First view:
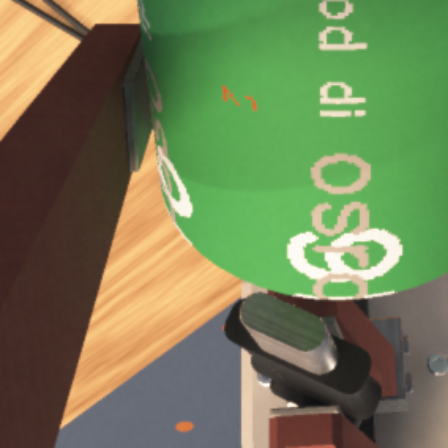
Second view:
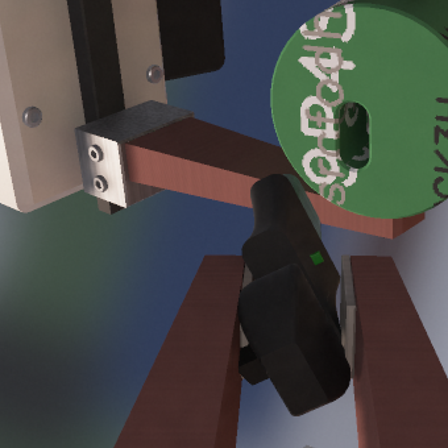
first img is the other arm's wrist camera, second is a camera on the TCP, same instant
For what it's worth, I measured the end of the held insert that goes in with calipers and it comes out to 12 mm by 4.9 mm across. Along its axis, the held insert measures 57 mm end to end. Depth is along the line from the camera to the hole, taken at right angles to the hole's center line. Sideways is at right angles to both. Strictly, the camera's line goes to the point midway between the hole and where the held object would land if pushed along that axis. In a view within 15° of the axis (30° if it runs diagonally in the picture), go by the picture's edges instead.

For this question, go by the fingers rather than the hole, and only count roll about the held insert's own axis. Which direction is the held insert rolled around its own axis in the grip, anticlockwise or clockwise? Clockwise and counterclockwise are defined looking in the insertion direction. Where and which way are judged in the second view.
anticlockwise
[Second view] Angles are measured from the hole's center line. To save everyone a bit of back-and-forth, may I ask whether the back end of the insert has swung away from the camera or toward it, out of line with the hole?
Toward
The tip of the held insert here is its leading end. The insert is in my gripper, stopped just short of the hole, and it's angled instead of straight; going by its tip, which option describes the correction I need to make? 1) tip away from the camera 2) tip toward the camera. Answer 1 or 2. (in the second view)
2
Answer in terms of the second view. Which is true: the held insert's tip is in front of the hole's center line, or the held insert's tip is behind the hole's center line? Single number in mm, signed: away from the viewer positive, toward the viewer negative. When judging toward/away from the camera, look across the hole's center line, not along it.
1.9
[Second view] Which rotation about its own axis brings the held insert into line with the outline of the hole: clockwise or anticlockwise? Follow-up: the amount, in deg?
26° clockwise
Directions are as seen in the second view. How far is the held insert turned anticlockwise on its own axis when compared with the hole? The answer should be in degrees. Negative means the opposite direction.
26
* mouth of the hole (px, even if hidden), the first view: (300, 181)
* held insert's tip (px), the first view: (282, 321)
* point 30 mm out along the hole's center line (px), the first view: (304, 346)
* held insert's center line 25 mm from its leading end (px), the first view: (306, 360)
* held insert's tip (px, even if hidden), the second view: (296, 205)
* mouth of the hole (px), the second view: (353, 136)
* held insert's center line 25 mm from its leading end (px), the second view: (295, 265)
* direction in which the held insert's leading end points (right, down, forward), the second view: [-0.01, -0.39, 0.92]
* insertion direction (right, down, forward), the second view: [0.42, -0.44, 0.79]
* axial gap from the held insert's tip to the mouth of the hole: 25.1 mm
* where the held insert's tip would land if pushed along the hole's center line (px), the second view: (353, 150)
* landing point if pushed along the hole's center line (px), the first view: (276, 180)
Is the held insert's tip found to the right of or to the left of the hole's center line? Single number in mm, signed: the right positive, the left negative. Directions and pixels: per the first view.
-2.7
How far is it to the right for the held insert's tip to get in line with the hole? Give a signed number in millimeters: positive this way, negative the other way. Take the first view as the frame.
2.7
